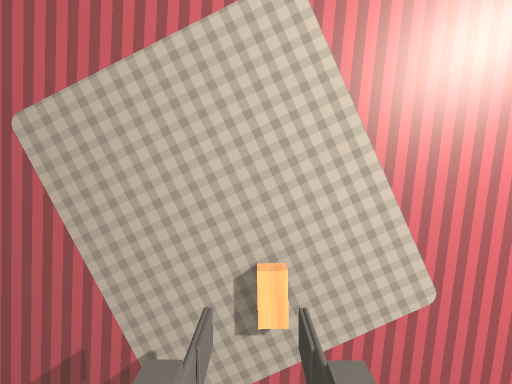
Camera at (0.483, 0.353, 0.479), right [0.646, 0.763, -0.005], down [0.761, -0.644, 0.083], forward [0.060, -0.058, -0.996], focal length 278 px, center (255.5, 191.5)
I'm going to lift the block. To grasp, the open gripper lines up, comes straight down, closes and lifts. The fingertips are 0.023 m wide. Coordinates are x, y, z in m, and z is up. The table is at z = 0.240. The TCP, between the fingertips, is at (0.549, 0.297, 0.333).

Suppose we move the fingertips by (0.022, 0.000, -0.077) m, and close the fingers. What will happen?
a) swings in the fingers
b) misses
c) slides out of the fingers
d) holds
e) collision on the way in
d

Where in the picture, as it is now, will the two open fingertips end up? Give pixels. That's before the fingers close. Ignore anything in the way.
(244, 293) and (300, 293)

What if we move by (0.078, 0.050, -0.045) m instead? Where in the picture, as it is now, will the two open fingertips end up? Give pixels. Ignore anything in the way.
(346, 327) and (411, 328)

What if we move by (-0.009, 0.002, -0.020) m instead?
(211, 295) and (286, 296)

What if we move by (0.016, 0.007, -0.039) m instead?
(244, 305) and (312, 305)
